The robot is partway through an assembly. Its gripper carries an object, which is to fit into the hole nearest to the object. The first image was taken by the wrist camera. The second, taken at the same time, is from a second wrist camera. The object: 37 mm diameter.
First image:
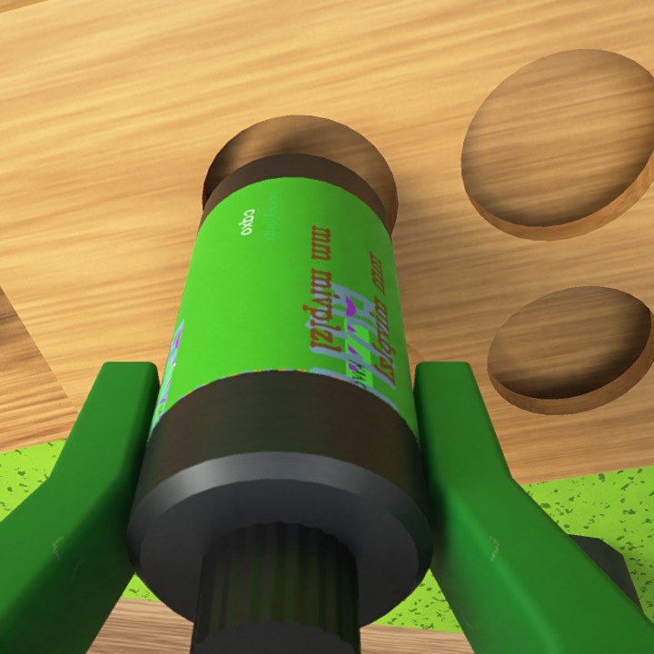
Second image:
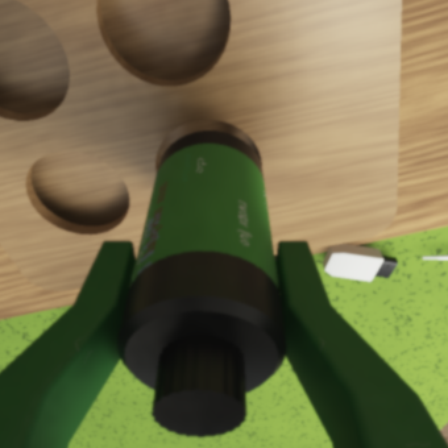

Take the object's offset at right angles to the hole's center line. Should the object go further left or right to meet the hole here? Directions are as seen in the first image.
right
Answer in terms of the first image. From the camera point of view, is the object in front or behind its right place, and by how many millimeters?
Behind, 1.9 mm
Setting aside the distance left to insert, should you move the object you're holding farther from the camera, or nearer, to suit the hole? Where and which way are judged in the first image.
Nearer
